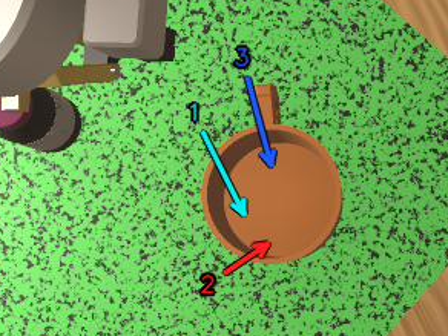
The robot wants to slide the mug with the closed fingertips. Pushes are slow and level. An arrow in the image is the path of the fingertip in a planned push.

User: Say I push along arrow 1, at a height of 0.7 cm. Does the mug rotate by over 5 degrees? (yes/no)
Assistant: yes
